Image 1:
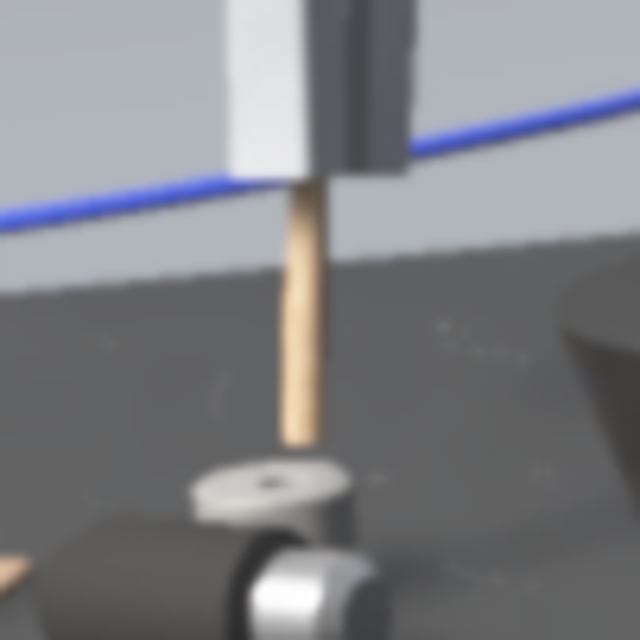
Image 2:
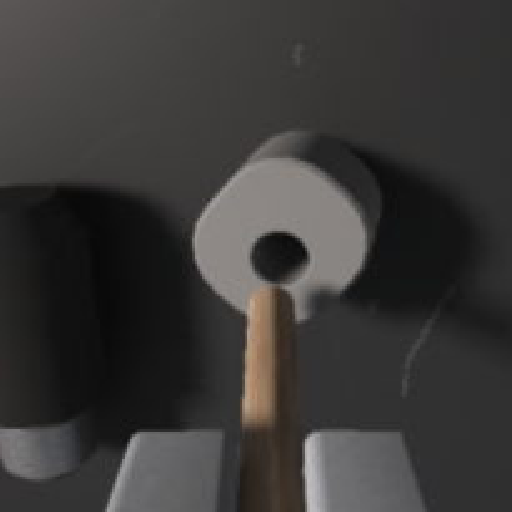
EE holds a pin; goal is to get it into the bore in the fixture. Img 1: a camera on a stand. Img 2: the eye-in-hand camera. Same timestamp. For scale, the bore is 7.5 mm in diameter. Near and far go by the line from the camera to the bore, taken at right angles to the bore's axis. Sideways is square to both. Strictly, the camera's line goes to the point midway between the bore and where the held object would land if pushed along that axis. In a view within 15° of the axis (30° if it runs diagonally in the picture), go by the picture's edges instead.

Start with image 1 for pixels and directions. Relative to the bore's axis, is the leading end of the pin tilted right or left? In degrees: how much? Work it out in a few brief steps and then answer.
Leading end at (305, 441)
30 mm back along its center line: (309, 219)
If it were straight, that would be at (284, 224)
The difference has a component of 25.2 px right
At about 7.41 px/mm, that's 25.2 / 7.41 = 3.4 mm
Its tail end leans asin(3.4 / 30) = 7° that way, so its leading end points left
So: 7° left
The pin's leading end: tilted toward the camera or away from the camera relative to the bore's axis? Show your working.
If it were straight, the pin would be seen about 77° from end-on
It's seen about 86° from end-on
Its tail end leans 86 - 77 = 9° away from the camera, so its leading end points toward the camera
So: Toward
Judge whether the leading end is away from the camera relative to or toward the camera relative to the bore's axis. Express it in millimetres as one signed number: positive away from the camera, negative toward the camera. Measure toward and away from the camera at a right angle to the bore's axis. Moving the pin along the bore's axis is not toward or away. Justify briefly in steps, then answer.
Image 1: leading end at (305, 441), bore at (284, 481)
Image 2: leading end at (272, 306), bore at (280, 259)
Let g be the gap along the axis, d the offset away from image 1's camera, and s the offset to the right in image 1
s ≈ 3.4 mm
In image 1 it looks 5.2 mm out along the axis: 0.97 g + 0.23 d = 5.2
In image 2 it looks 5.8 mm out along the axis: 0.4 g - 0.8 d + 0.45 s = 5.8
Solving: g = 5.9 mm, d = -2.4 mm
So: -2.4
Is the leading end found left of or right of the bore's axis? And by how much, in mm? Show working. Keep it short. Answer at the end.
Leading end at (305, 441), bore at (284, 481)
Gap along the axis ≈ 5.9 mm
Pushed straight in, it lands at (309, 483)
Its miss has a component of 24.5 px right
Scale that way ≈ 7.3 px/mm
Offset = 24.5 / 7.3 = 3.4 mm
So: 3.4 mm right
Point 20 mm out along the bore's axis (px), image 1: (270, 338)
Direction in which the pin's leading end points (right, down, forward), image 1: [-0.02, 0.99, 0.15]
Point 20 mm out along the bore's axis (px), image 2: (247, 324)
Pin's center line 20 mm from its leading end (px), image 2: (272, 385)
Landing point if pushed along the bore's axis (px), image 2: (280, 288)
